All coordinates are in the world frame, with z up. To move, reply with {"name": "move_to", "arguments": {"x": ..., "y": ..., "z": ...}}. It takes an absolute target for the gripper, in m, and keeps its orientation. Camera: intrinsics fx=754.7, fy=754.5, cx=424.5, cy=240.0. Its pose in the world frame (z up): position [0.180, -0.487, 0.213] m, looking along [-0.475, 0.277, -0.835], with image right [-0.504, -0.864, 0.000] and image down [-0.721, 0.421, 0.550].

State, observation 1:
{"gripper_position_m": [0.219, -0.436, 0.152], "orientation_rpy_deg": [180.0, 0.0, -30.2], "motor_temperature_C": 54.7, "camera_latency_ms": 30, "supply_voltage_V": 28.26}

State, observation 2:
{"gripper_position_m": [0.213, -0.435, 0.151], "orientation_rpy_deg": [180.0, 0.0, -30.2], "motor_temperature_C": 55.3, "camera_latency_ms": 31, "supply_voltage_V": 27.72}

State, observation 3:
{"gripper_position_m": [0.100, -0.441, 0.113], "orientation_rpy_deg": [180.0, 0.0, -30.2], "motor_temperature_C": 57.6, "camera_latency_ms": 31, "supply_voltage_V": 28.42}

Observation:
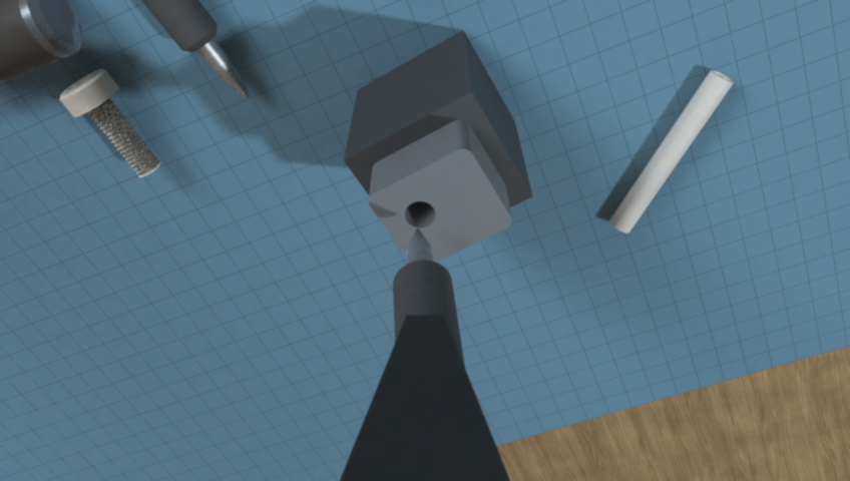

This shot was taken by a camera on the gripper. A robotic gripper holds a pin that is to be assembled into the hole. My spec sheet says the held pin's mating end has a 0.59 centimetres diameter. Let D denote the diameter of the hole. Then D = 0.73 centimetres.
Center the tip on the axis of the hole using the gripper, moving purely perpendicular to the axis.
{"name": "move_to", "arguments": {"x": 0.100, "y": -0.442, "z": 0.113}}
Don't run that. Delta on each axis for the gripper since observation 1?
[-0.119, -0.005, -0.039]
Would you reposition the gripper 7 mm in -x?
{"name": "move_to", "arguments": {"x": 0.093, "y": -0.441, "z": 0.113}}
